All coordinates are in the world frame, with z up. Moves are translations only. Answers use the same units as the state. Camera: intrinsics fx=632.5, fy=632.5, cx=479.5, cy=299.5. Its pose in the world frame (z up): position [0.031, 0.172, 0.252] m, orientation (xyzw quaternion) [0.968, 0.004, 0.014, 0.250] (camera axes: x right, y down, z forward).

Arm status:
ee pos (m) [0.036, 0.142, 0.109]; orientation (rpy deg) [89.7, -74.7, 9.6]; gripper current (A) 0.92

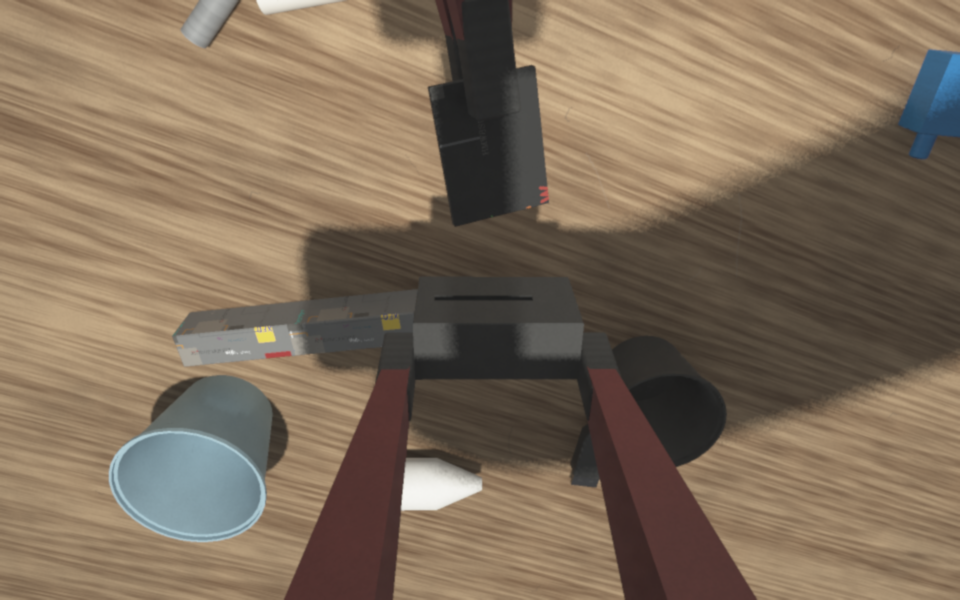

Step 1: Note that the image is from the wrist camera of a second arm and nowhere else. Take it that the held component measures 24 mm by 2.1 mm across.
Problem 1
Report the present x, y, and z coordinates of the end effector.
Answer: [0.036, 0.142, 0.109]
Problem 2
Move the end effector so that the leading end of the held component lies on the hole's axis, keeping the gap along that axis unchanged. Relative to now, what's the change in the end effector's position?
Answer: [-0.004, 0.000, 0.003]
